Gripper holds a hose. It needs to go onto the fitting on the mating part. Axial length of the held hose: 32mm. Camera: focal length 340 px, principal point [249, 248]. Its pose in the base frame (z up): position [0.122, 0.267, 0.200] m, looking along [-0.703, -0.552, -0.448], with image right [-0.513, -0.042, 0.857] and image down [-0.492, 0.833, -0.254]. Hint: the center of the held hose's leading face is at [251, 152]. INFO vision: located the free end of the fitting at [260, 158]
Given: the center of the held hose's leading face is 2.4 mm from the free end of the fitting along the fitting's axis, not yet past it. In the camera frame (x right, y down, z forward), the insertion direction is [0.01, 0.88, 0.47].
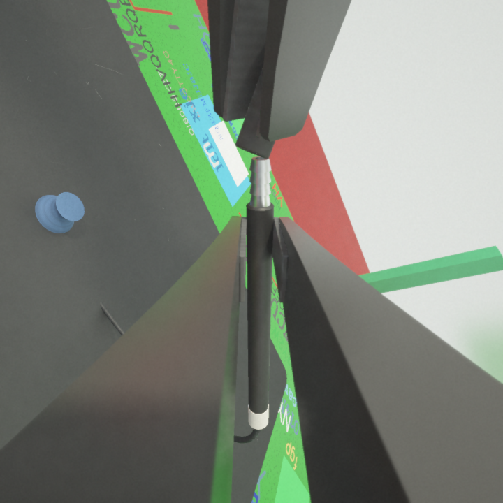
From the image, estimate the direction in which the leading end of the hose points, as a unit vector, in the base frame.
[-0.40, 0.67, -0.63]

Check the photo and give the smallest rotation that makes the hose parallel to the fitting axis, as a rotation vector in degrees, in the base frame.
[1, 18, 19]

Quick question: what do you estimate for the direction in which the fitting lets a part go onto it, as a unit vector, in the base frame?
[-0.77, 0.48, -0.43]

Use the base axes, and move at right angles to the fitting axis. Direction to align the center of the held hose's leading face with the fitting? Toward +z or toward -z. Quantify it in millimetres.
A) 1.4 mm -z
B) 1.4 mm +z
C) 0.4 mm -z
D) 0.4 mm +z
B

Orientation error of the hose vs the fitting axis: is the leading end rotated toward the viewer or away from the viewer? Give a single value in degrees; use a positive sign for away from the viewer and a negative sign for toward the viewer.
-16

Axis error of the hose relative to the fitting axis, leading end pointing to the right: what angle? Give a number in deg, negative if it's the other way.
-21
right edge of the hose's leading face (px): [268, 159]
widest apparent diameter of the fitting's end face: 17 px
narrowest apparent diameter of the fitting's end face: 4 px
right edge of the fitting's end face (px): [269, 158]
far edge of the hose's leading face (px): [250, 153]
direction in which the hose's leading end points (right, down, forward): [-0.36, 0.91, 0.20]
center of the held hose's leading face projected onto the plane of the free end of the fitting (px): [251, 160]
